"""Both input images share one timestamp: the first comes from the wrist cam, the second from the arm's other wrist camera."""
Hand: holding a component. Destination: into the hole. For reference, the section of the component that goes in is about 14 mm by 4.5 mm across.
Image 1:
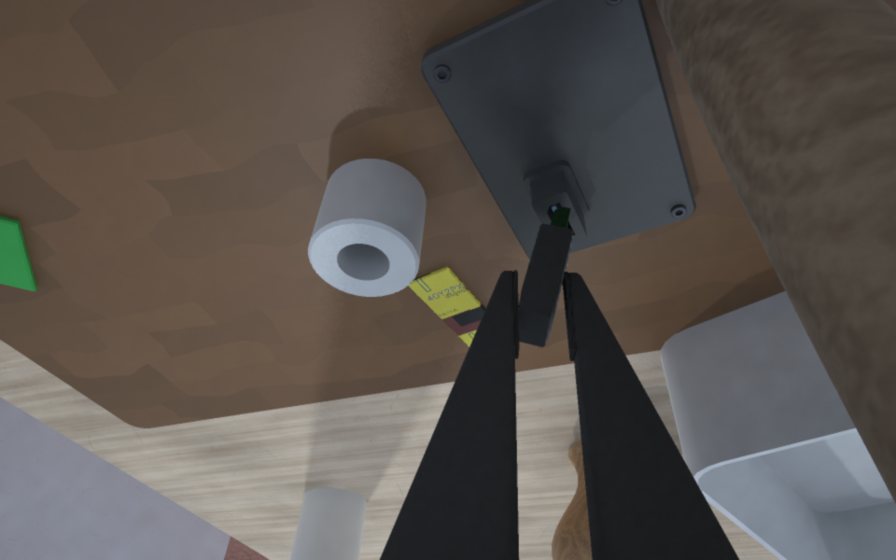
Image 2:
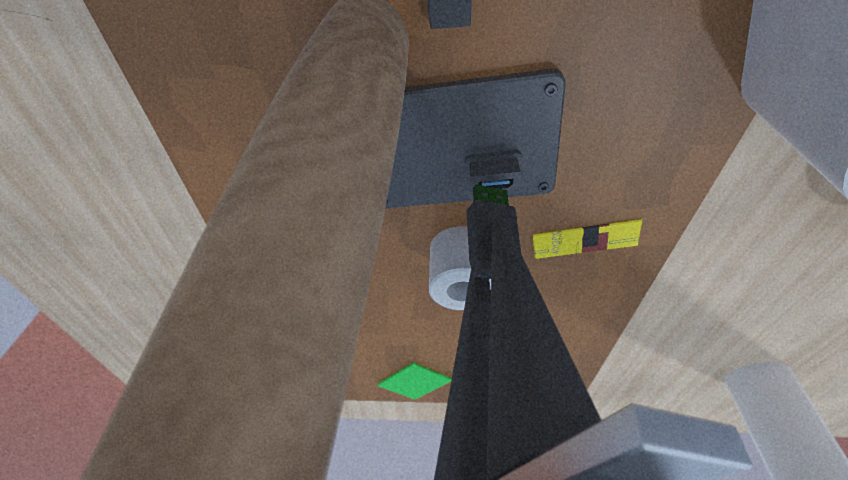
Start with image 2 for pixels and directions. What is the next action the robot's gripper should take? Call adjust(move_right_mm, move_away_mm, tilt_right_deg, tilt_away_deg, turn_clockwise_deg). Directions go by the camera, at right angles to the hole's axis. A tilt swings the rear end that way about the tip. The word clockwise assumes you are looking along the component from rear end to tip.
adjust(3.0, 1.0, 2, -16, -26)

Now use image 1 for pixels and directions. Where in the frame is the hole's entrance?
(560, 221)

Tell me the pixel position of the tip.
(560, 222)

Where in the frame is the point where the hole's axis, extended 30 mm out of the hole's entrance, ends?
(568, 297)

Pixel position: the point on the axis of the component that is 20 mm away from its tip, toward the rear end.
(545, 275)

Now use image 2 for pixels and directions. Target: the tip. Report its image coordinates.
(489, 189)

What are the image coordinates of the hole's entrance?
(495, 184)

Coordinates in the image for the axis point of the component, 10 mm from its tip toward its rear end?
(490, 210)

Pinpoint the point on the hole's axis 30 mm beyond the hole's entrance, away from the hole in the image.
(503, 236)

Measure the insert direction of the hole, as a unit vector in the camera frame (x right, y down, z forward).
[0.03, -0.72, 0.70]

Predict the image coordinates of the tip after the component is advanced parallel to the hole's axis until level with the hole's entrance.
(488, 184)

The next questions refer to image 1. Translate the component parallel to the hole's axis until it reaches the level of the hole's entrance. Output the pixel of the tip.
(559, 213)

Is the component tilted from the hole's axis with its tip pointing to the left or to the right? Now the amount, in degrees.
16° right

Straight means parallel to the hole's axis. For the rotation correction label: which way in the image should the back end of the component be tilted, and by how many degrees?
Right, 16°
